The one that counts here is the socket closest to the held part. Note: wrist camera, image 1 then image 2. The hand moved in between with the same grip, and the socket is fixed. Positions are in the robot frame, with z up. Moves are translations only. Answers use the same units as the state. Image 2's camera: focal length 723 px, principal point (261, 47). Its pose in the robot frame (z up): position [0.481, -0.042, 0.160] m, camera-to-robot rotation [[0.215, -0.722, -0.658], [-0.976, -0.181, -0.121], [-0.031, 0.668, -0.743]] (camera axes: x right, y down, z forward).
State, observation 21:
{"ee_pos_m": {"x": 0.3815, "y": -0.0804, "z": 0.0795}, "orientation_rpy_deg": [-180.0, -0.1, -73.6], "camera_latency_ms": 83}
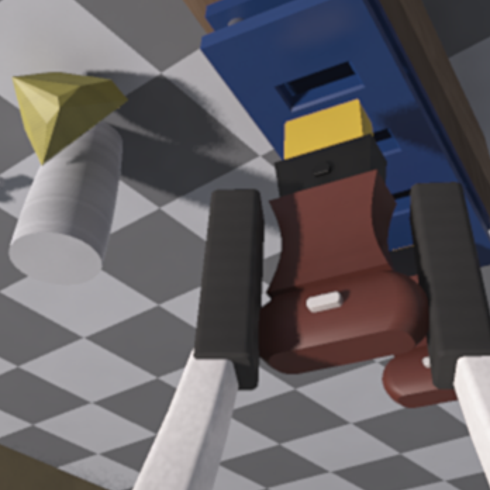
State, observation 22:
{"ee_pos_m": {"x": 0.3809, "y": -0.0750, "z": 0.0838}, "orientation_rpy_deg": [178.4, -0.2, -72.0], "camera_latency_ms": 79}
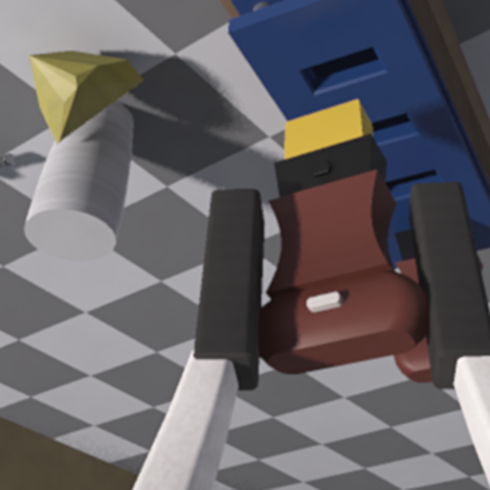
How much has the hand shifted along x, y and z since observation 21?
{"x": -0.0006, "y": 0.0054, "z": 0.0043}
